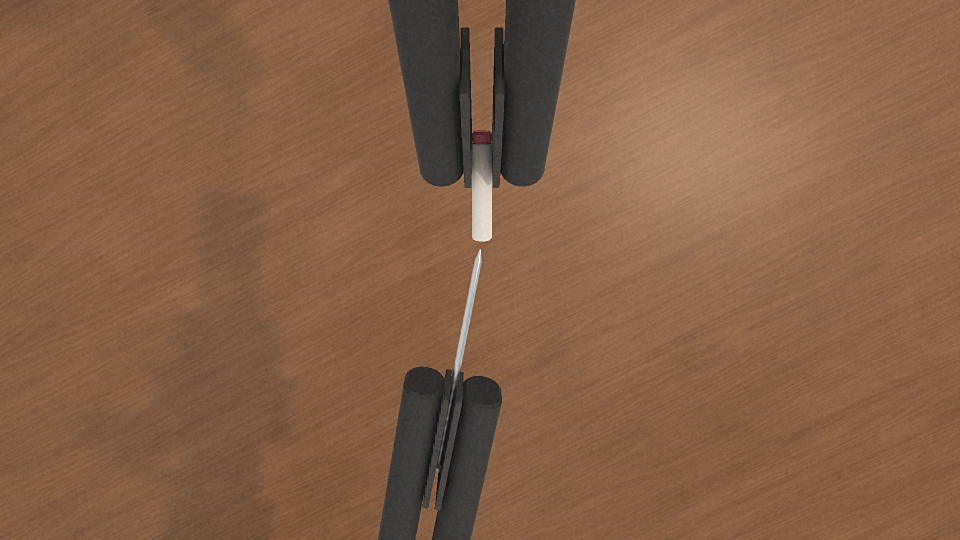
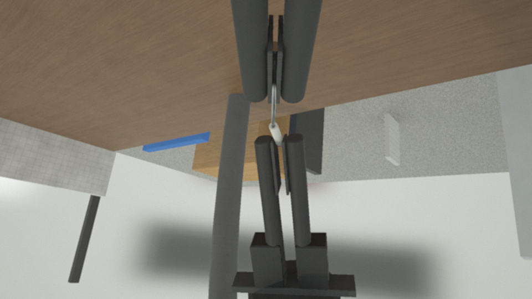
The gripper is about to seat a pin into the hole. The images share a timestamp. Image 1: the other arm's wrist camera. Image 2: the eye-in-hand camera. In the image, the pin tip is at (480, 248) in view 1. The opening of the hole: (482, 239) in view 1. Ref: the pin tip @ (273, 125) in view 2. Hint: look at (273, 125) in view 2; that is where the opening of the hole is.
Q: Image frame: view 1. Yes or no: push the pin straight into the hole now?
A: No. Swing the pin's tail end 11 degrees right, pivoting on its leading end. Shift the pin 1 mm farther from the camera. Then slide it straight in.

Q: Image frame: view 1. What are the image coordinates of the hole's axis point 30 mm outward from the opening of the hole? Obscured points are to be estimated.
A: (482, 340)

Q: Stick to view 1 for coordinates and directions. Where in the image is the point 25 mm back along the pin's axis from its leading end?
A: (464, 332)

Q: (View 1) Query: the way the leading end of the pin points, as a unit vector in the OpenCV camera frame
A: [0.18, -0.93, -0.32]

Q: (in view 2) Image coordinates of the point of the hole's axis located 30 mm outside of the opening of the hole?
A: (263, 100)

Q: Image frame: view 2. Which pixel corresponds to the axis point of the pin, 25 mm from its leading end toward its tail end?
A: (273, 104)

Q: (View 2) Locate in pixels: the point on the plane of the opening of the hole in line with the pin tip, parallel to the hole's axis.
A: (273, 126)

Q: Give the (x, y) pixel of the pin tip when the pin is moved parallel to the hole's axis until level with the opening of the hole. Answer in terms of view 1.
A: (480, 239)

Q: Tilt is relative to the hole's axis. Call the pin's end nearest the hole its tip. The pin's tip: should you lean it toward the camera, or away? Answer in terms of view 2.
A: toward

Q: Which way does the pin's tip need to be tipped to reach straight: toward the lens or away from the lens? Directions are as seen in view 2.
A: Toward the lens, by 4°.
